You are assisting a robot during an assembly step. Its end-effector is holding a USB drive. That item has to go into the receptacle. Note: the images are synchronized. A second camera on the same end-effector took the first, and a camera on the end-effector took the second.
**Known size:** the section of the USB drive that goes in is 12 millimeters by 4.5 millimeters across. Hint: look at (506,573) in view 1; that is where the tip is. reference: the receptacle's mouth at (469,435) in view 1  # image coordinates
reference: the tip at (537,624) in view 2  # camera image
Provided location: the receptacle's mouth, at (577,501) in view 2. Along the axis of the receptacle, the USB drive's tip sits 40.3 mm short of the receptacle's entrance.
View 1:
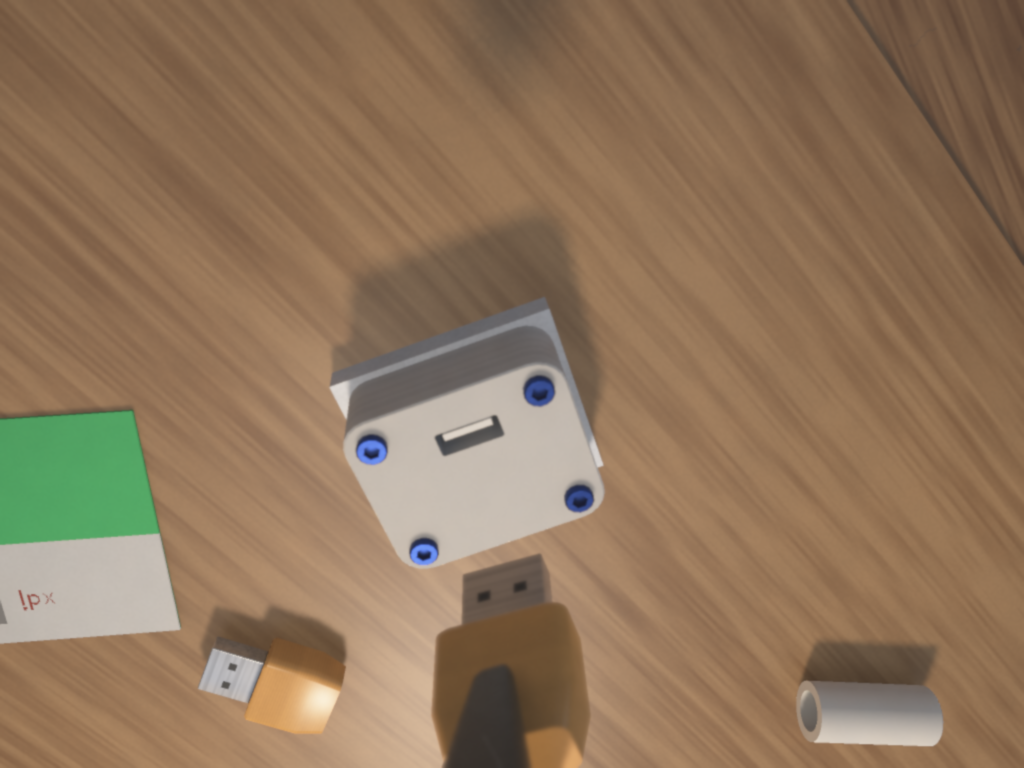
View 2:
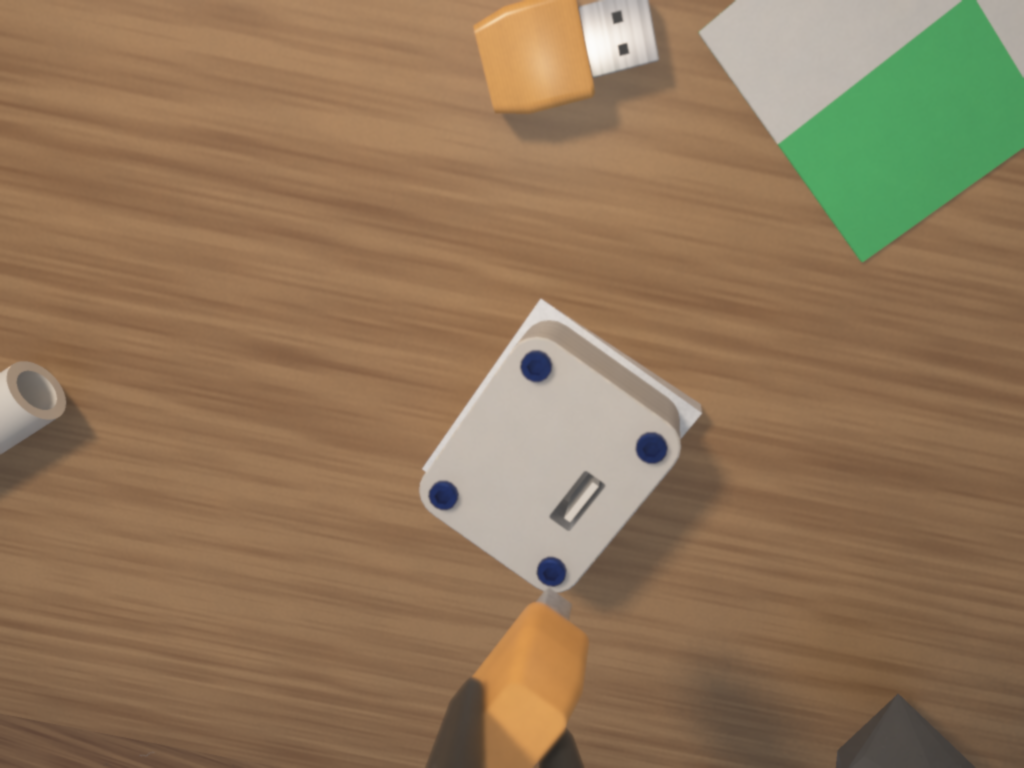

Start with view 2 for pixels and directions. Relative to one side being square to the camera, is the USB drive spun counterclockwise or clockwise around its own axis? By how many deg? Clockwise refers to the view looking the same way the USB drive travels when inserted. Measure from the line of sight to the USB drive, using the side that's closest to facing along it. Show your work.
Across its tip, its midline runs from (525,615) to (549,633)
Square to the camera, that would run from (522,620) to (552,628)
So it's rolled about 21° clockwise
Answer: Clockwise, 21°
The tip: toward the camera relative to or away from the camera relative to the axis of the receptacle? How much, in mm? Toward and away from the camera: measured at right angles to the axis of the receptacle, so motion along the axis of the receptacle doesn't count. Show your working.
View 2: tip at (537,624), receptacle at (577,501)
View 1: tip at (506,573), receptacle at (469,435)
Let g be the gap along the axis, d the offset away from view 2's camera, and s the offset to the right in view 2
s ≈ -0.9 mm
In view 2 it looks 19.1 mm out along the axis: 0.41 g + 0.91 d + 0.01 s = 19.1
In view 1 it looks 20.5 mm out along the axis: 0.53 g - 0.49 d - 0.7 s = 20.5
Solving: g = 40.2 mm, d = 2.9 mm
Answer: Away, 2.9 mm
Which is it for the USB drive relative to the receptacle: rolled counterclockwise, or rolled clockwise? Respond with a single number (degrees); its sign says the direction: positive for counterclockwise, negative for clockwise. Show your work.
Across its tip, its midline runs from (525,615) to (549,633)
Matched to the receptacle, that would run from (525,615) to (549,633)
So it's rolled about 0°
Answer: 0
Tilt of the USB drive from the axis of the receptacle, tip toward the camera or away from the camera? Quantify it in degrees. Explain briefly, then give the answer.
Tip at (537,624)
30 mm back along its center line: (504,745)
If it were straight, that would be at (497,765)
The difference has a component of 20.4 px toward the camera
At about 7.17 px/mm, that's 20.4 / 7.17 = 2.8 mm
Its rear end leans asin(2.8 / 30) = 5° that way, so its tip points away from the camera
Answer: Away, 5°
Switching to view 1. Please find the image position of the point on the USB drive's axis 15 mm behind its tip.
(509,655)
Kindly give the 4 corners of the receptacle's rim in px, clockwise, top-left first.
(433,436), (496,413), (505,435), (443,457)
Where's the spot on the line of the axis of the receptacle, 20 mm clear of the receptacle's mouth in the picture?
(477,498)
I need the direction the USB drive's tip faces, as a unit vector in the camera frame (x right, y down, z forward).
[-0.03, -0.52, 0.85]
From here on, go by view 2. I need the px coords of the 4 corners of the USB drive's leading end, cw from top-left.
(548,585), (573,603), (526,662), (502,644)
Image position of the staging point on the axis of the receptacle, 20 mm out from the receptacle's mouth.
(564,548)
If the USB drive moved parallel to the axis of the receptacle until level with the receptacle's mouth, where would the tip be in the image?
(569,512)
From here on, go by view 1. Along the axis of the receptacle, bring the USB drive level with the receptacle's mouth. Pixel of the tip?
(484,429)
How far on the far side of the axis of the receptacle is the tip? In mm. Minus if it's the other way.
-0.8
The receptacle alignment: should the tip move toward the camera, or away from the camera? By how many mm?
Away, 0.8 mm
